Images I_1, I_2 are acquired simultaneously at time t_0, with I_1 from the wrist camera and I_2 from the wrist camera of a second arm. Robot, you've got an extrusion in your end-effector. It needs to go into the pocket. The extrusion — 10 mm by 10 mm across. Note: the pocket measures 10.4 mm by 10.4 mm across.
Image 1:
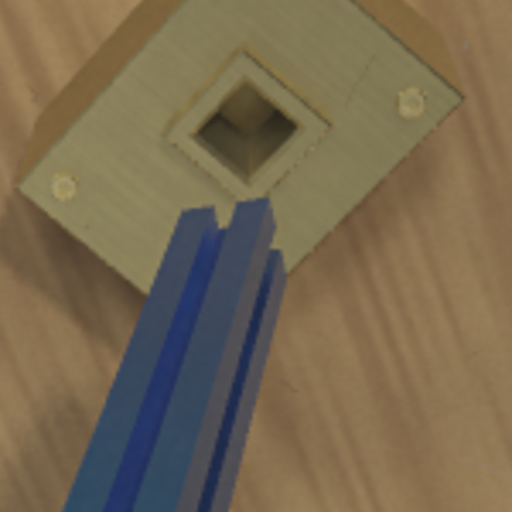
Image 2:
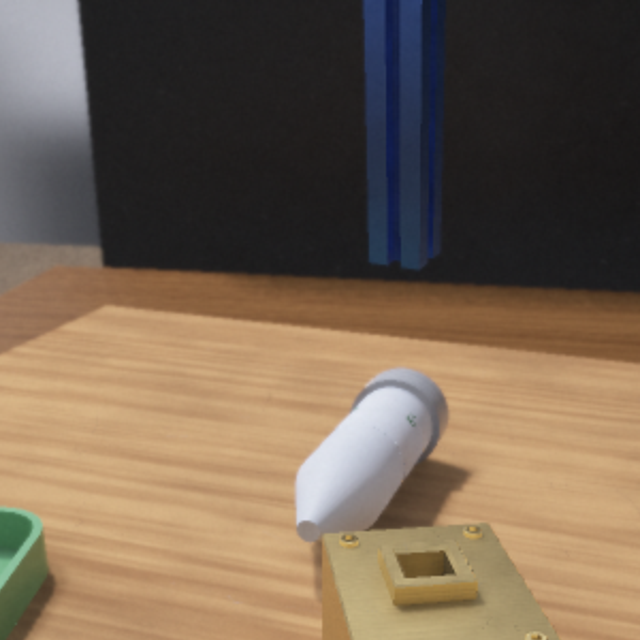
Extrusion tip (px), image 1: (234, 244)
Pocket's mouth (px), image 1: (247, 131)
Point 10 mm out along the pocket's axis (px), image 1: (247, 154)
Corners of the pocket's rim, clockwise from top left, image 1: (245, 82), (299, 129), (249, 180), (195, 134)
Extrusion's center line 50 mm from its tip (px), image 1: (161, 469)
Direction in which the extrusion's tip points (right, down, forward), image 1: [0.25, -0.43, 0.87]
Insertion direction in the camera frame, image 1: [0.13, -0.39, 0.91]
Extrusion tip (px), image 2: (405, 257)
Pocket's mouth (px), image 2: (426, 561)
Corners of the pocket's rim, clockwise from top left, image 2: (397, 550), (444, 547), (457, 572), (407, 576)
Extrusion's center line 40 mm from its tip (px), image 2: (405, 21)
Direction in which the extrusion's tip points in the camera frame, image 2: [0.03, 0.85, 0.52]
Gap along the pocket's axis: 63.0 mm
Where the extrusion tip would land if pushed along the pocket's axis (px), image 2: (394, 553)
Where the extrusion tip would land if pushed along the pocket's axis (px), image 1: (235, 84)
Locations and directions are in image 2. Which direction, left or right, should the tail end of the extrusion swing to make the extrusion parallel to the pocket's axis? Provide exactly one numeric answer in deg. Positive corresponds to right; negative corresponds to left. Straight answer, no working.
1.8
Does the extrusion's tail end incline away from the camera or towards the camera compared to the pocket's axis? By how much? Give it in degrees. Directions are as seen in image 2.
Towards, 7.6 deg
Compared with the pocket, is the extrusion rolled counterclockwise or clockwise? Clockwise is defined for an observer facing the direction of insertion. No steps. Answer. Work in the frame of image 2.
Clockwise
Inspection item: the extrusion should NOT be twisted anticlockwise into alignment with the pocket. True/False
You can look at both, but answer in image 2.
False
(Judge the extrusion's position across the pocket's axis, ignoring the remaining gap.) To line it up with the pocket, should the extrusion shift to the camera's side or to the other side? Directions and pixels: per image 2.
the camera's side
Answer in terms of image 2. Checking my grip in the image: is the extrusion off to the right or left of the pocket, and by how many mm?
Left, 6.8 mm
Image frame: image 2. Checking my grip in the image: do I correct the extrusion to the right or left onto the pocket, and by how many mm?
Right, 6.8 mm
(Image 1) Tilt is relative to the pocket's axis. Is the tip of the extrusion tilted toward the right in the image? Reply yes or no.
yes
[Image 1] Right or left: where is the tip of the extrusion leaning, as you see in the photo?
right
